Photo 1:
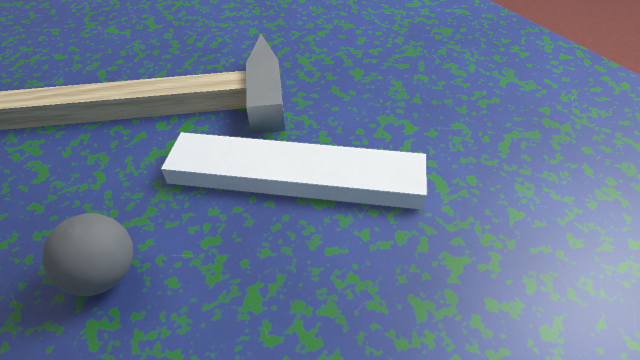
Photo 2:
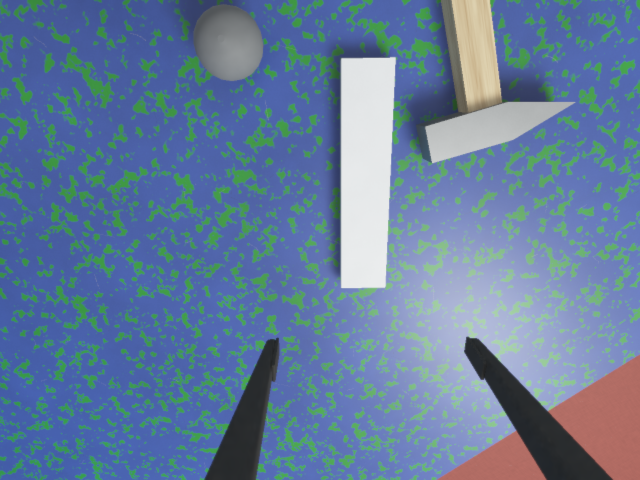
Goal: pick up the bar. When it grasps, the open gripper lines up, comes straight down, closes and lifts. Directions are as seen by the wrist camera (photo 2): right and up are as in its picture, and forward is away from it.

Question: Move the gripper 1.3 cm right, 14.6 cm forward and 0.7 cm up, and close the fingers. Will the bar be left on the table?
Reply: No.

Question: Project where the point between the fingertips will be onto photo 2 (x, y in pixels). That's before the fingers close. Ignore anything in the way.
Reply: (362, 278)

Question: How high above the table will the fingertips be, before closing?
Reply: 0.7 cm

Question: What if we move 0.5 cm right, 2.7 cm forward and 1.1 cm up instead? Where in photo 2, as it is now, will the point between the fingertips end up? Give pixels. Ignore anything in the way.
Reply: (375, 300)

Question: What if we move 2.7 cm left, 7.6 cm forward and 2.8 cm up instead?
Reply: (303, 253)

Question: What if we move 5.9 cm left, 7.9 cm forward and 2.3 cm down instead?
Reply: (245, 347)

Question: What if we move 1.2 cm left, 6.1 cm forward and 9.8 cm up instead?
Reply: (332, 116)
